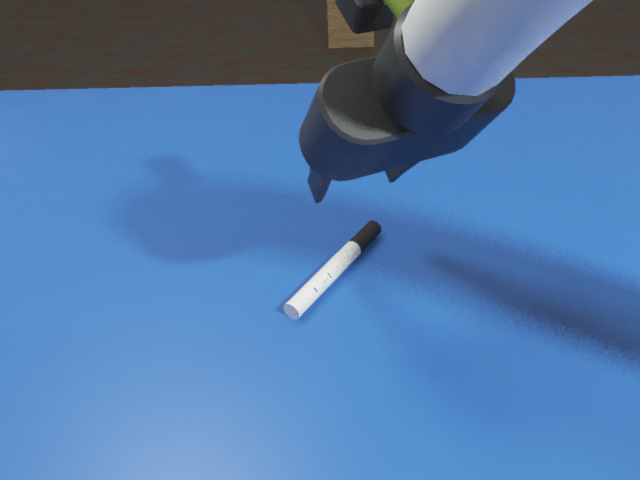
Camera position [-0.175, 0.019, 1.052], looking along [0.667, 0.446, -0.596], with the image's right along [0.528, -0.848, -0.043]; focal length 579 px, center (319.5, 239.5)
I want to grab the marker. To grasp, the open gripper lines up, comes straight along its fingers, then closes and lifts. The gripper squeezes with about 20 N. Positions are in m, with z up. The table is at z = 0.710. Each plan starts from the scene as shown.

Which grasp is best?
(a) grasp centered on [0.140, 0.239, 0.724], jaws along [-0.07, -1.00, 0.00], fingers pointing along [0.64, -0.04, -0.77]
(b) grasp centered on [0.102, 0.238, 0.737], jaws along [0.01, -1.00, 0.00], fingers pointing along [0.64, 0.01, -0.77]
(a)

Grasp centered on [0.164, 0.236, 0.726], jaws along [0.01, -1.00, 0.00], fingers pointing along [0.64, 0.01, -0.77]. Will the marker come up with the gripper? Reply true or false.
true

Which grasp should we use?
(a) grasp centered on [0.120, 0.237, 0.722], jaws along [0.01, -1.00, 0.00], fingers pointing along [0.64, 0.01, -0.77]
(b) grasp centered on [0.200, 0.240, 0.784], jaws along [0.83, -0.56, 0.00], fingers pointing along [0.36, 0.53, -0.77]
(a)

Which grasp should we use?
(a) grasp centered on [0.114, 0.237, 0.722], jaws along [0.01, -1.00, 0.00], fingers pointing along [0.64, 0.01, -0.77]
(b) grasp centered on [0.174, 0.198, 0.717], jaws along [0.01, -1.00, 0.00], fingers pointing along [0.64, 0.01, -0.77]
(a)

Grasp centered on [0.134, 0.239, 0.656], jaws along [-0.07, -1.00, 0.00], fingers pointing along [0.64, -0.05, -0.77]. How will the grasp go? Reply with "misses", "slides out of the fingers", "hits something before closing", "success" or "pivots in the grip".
hits something before closing
